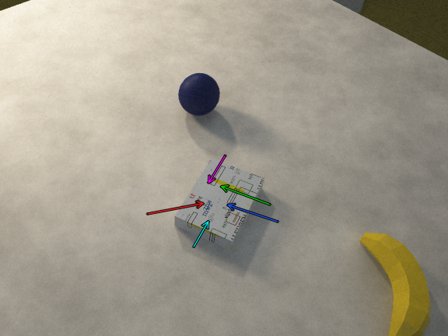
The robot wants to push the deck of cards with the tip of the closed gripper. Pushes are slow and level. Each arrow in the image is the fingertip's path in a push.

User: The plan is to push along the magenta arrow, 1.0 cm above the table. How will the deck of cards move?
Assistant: It slides, and turns counterclockwise by about 20° (seen from above).

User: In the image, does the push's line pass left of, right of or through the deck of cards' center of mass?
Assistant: Left of it

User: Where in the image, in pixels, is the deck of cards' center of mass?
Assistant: (220, 201)
